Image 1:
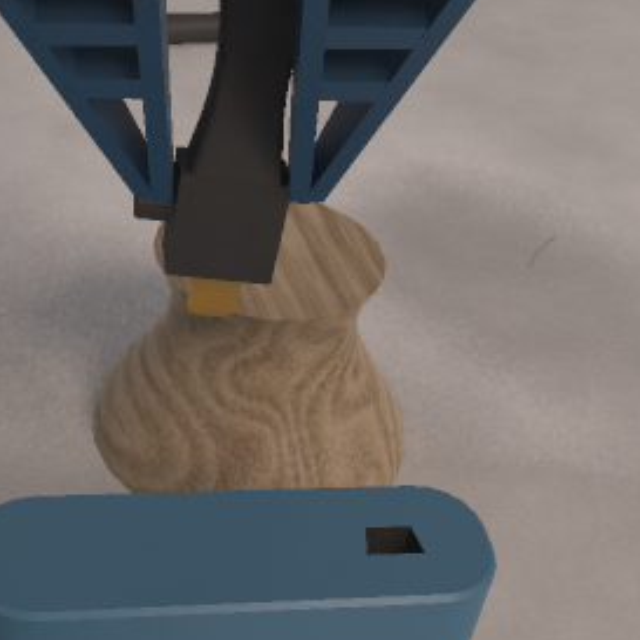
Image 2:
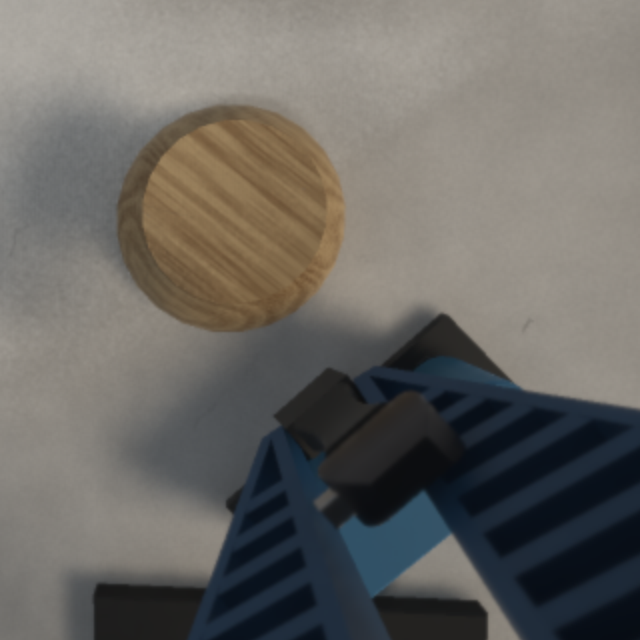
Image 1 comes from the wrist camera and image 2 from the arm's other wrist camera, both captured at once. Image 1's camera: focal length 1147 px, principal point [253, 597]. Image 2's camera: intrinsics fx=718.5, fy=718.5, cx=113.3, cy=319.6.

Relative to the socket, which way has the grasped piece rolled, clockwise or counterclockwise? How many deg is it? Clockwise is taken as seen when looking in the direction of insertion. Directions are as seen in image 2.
clockwise, 1.2 degrees
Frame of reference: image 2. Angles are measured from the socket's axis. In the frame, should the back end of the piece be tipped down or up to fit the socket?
down
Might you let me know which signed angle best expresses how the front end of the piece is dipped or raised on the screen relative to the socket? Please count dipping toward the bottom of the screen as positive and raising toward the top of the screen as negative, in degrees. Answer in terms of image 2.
+4.0°
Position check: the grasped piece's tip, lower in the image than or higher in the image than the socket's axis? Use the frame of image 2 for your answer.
higher
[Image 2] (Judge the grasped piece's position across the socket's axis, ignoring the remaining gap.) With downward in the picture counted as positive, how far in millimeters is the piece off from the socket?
-8.8 mm
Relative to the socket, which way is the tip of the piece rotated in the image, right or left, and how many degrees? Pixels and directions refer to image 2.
Left, 3.8 degrees
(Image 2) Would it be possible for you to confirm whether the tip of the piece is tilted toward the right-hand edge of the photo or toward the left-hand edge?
It is tilted toward the left-hand edge.
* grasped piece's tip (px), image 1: [207, 309]
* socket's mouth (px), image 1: [392, 540]
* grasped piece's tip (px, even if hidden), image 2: [305, 400]
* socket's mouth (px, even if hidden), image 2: [486, 444]
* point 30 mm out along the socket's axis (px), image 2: [572, 504]
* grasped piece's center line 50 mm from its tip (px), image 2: [409, 472]
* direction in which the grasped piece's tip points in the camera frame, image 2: [0.07, -0.03, 1.00]
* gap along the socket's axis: 9.1 mm
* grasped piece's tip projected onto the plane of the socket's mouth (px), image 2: [298, 389]
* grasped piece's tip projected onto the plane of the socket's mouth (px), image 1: [202, 374]
